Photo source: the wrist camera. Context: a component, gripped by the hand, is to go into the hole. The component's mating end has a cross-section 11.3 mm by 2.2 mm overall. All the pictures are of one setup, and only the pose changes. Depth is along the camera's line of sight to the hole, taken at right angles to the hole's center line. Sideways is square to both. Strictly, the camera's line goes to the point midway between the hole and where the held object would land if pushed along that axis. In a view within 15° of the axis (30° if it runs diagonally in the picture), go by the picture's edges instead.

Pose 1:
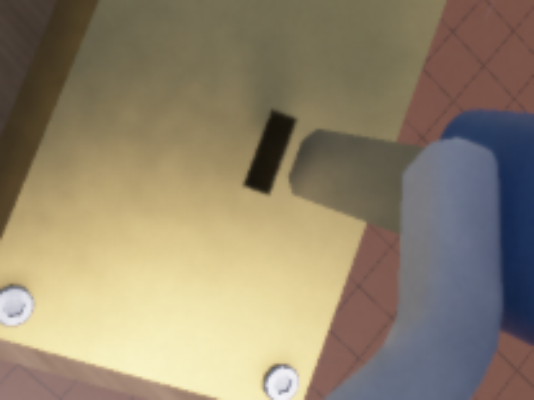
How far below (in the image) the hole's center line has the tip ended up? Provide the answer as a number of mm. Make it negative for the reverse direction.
+0.1
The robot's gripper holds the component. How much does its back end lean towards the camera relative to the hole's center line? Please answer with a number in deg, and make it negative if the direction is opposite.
+4
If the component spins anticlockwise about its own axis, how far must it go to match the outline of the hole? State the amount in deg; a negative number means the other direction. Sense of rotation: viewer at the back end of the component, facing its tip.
0
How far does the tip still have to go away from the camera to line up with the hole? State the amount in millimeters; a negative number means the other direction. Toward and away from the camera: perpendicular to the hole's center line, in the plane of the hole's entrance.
-1.7
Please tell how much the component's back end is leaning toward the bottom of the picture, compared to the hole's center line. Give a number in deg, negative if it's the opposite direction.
0
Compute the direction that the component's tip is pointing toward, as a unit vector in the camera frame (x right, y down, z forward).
[-0.37, 0.03, 0.93]

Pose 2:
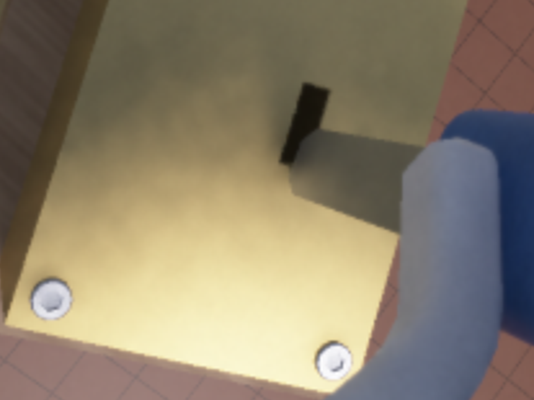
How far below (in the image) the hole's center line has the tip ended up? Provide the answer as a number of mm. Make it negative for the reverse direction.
+5.8
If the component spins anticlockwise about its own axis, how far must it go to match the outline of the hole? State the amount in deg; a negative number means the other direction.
+5
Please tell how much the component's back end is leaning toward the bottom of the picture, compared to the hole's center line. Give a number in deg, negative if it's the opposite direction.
-3
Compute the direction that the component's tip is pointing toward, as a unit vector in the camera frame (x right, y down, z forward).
[-0.37, 0.03, 0.93]

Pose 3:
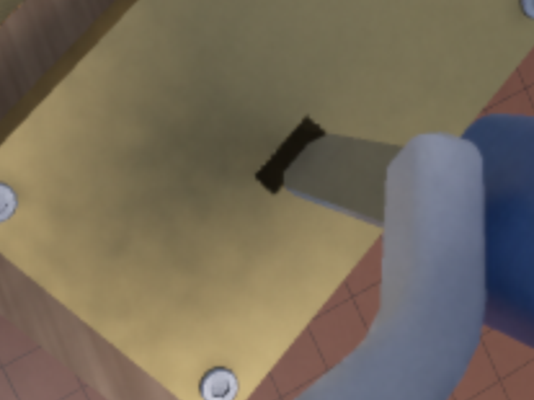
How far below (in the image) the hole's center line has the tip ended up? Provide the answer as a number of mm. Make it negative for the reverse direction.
+0.6
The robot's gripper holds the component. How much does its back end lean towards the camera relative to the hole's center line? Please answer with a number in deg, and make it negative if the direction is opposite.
0
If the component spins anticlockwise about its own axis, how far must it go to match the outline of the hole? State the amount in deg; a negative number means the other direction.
0
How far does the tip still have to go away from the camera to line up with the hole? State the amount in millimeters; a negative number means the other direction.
+0.2
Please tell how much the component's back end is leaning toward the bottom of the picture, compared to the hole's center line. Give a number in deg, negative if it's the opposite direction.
0
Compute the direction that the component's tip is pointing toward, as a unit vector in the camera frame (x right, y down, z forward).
[-0.37, 0.03, 0.93]
